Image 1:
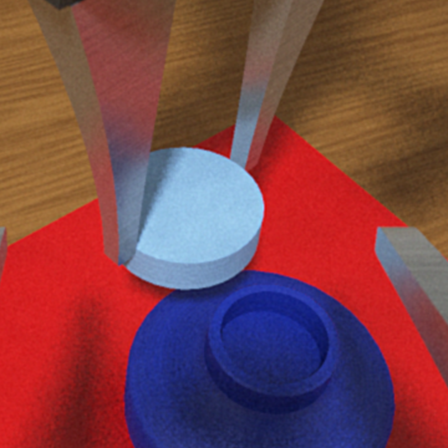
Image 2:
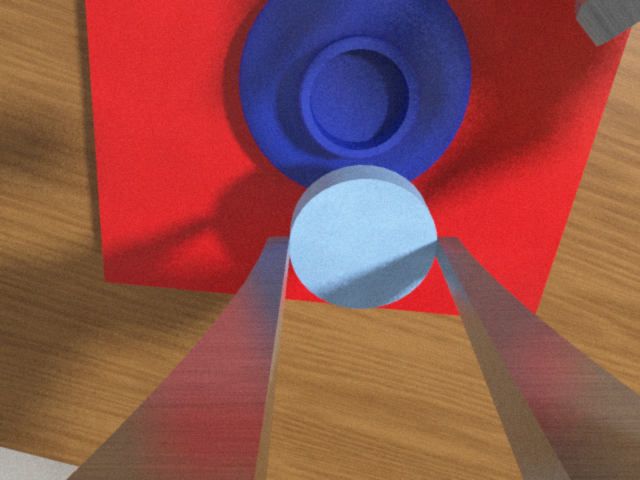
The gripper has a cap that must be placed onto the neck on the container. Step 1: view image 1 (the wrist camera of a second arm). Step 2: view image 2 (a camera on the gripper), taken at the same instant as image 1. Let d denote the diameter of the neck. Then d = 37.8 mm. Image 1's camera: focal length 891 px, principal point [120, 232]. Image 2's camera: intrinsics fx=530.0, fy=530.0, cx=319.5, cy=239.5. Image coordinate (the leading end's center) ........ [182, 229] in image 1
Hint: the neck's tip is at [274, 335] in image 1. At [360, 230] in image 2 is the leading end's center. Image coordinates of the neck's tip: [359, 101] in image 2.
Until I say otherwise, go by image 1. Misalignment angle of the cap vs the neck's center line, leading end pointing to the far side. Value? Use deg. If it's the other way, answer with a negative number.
-1
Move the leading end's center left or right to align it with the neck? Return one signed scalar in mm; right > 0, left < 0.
32.7
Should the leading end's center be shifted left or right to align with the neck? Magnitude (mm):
right, 32.7 mm
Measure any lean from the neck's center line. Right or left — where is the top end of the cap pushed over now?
It is pushed over to the left.
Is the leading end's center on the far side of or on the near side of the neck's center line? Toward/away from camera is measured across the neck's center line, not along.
far side
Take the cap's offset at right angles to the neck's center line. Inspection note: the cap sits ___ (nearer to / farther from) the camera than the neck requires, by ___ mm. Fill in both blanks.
Farther from, 19.3 mm
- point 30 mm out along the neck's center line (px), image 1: [295, 273]
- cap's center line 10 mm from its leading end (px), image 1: [184, 206]
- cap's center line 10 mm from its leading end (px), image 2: [362, 245]
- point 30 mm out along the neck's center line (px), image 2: [367, 122]
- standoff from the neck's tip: 13.6 mm
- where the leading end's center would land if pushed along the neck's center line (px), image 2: [357, 214]
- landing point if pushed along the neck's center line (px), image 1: [178, 257]
